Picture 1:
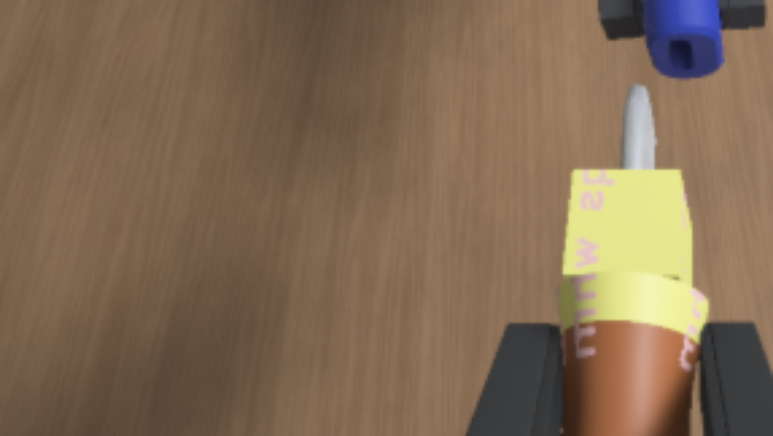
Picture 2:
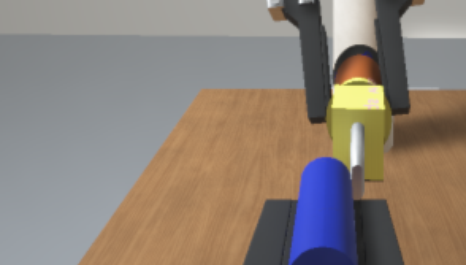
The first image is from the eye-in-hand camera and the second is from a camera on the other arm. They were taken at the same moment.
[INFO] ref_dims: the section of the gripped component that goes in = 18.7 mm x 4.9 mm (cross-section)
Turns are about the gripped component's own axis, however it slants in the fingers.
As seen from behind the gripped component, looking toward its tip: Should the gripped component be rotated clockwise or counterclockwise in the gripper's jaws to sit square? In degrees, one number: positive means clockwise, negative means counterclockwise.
6

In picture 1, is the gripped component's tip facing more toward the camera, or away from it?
Away
